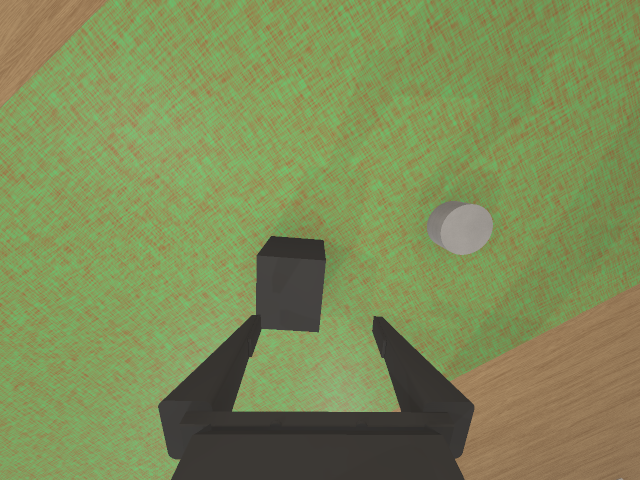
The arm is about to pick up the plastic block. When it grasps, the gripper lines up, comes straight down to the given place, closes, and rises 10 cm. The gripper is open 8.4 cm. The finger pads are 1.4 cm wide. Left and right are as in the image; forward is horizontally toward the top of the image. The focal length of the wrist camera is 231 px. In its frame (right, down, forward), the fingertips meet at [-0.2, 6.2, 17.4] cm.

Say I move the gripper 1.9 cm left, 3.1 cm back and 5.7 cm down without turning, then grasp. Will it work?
No

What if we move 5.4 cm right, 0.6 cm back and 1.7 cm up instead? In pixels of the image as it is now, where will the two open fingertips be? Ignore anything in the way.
[335, 343] and [455, 344]

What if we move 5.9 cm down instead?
[274, 286] and [358, 287]

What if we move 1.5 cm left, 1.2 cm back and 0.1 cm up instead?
[242, 336] and [353, 338]

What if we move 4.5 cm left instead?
[200, 322] and [313, 324]
